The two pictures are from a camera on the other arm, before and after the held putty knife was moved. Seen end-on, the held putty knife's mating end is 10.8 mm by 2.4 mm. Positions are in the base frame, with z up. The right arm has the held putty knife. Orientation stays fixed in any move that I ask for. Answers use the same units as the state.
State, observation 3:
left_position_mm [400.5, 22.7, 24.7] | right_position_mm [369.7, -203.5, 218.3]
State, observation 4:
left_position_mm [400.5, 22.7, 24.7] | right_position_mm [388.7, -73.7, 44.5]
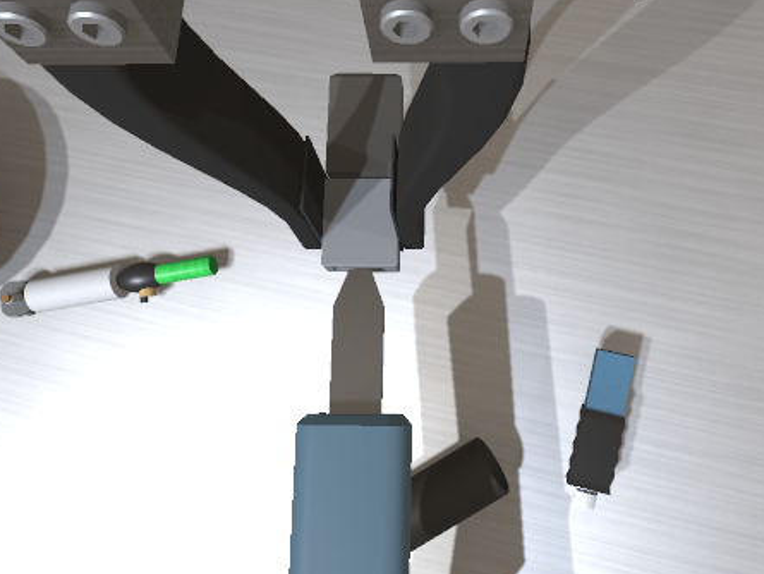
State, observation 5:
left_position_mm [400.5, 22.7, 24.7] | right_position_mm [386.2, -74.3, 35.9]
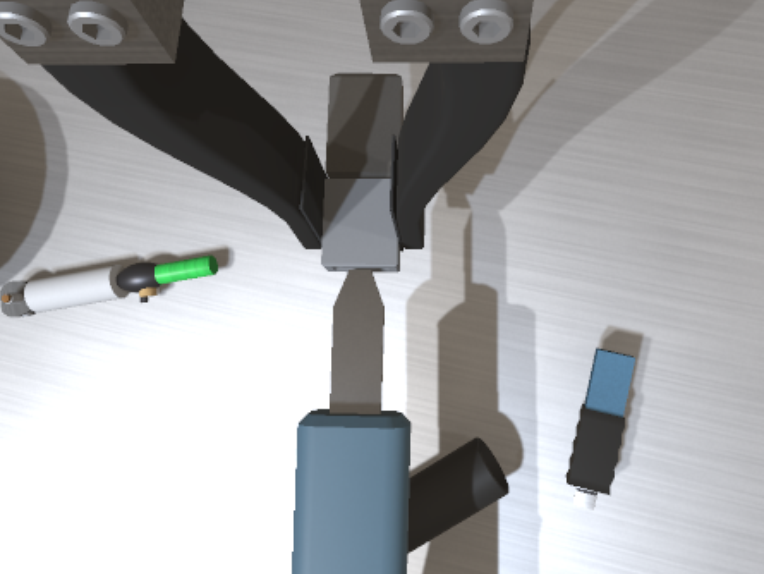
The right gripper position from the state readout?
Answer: [386.2, -74.3, 35.9]
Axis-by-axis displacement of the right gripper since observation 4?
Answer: [-2.5, -0.6, -8.6]
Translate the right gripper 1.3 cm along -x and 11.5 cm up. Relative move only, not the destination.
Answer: [-13.0, 0.0, 115.0]
